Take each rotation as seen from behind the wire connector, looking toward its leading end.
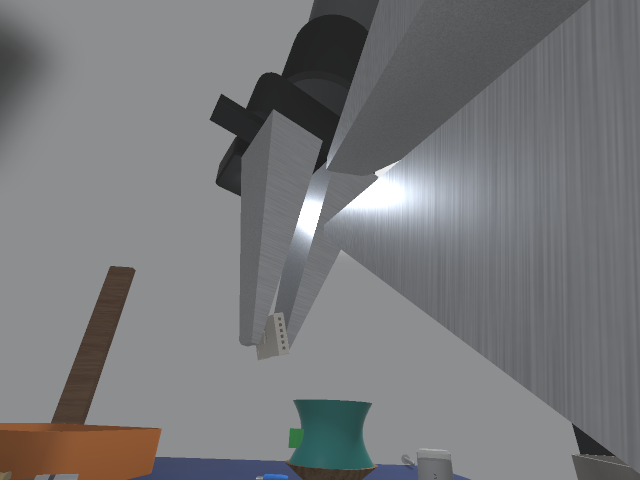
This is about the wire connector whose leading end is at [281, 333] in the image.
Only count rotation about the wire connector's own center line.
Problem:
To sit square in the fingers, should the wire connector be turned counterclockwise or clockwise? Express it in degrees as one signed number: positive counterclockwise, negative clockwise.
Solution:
24
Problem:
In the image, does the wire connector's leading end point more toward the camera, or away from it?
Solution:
toward
